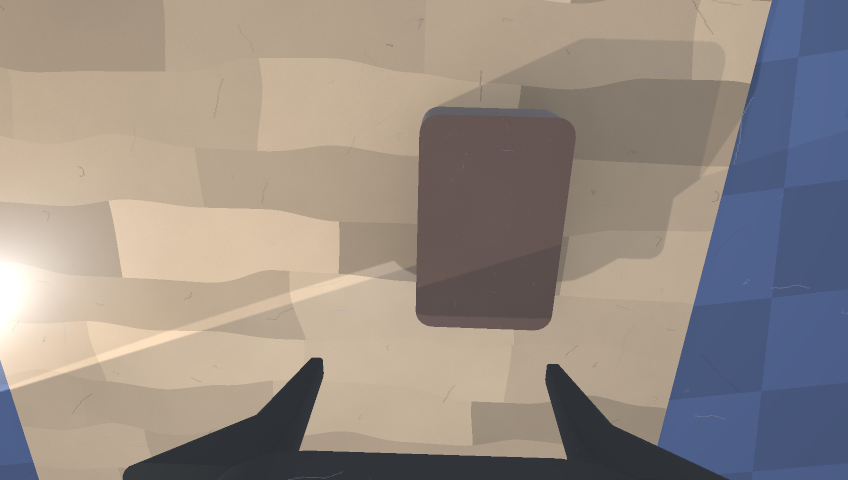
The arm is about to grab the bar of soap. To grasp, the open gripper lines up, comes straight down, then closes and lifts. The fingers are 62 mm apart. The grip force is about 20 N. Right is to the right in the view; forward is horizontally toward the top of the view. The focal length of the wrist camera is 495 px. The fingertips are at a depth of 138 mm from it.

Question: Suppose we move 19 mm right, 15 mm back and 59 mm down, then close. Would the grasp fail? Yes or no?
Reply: Yes

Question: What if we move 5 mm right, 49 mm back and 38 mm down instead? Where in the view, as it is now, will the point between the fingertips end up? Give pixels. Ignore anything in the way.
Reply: (447, 416)

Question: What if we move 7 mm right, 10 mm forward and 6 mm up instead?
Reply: (461, 353)

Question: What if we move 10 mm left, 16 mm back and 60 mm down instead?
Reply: (411, 313)

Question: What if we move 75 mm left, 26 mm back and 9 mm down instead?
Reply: (196, 417)
